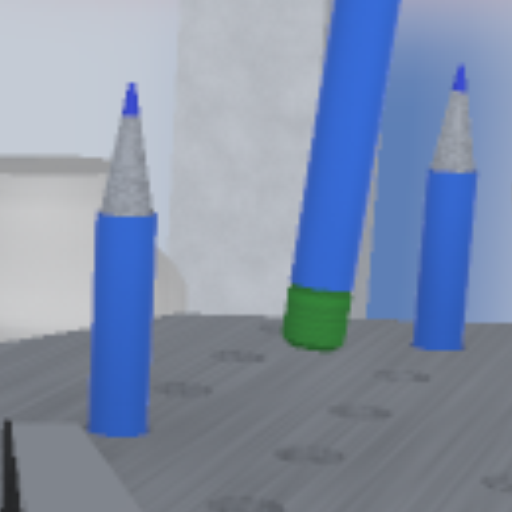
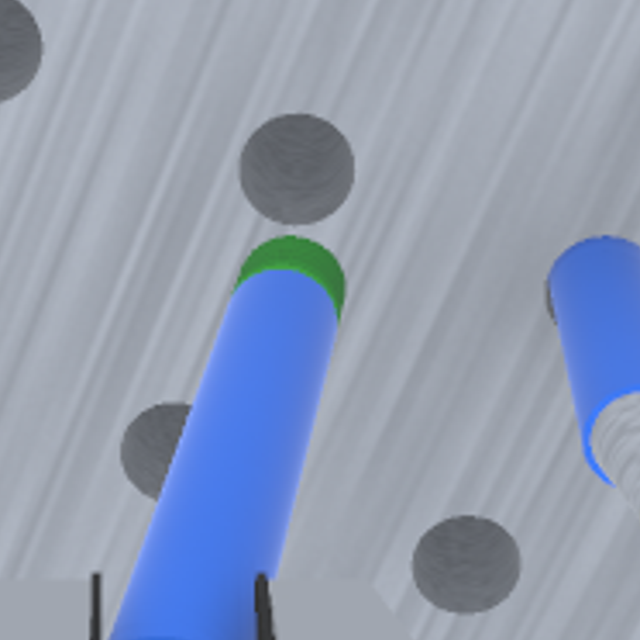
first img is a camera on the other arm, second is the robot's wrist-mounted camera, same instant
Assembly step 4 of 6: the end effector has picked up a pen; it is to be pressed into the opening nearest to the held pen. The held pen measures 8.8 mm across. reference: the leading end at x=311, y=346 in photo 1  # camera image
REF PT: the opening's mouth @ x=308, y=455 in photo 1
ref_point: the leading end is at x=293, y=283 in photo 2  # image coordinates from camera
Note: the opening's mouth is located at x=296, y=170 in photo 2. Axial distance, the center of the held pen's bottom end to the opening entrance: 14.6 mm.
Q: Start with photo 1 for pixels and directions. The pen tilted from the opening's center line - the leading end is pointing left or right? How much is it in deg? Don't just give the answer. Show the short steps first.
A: Leading end at x=311, y=346
30 mm back along its center line: x=345, y=133
If it were straight, that would be at x=326, y=132
The difference has a component of 19.6 px right
At about 7.48 px/mm, that's 19.6 / 7.48 = 2.6 mm
Its rear end leans asin(2.6 / 30) = 5° that way, so its leading end points left
So: 5 degrees left
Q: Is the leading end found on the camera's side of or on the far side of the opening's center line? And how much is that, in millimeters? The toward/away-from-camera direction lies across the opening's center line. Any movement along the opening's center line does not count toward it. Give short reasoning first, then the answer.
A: Photo 1: leading end at x=311, y=346, opening at x=308, y=455
Photo 2: leading end at x=293, y=283, opening at x=296, y=170
Let g be the gap along the axis, d the offset away from photo 1's camera, and s the offset to the right in photo 1
s ≈ -0.6 mm
In photo 1 it looks 15.4 mm out along the axis: 0.97 g + 0.26 d = 15.4
In photo 2 it looks 9.1 mm out along the axis: 0.3 g + 0.95 d - 0.09 s = 9.1
Solving: g = 14.6 mm, d = 4.9 mm
So: 4.9 mm to the far side
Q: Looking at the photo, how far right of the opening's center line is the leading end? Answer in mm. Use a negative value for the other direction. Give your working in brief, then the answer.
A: Leading end at x=311, y=346, opening at x=308, y=455
Gap along the axis ≈ 14.6 mm
Pushed straight in, it lands at x=304, y=445
Its miss has a component of 4.2 px left
Scale that way ≈ 7.21 px/mm
Offset = 4.2 / 7.21 = 0.6 mm
So: -0.6
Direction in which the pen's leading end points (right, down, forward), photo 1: [-0.10, 0.96, 0.25]
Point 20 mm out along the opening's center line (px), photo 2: x=293, y=247
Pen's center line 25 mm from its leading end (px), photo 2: x=257, y=402
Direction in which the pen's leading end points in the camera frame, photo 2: [0.17, -0.43, 0.89]
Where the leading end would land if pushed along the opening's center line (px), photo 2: x=295, y=225
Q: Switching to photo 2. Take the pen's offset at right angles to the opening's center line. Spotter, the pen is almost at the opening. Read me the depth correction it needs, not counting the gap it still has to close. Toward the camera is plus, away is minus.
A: +4.9 mm
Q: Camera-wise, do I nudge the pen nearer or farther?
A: nearer
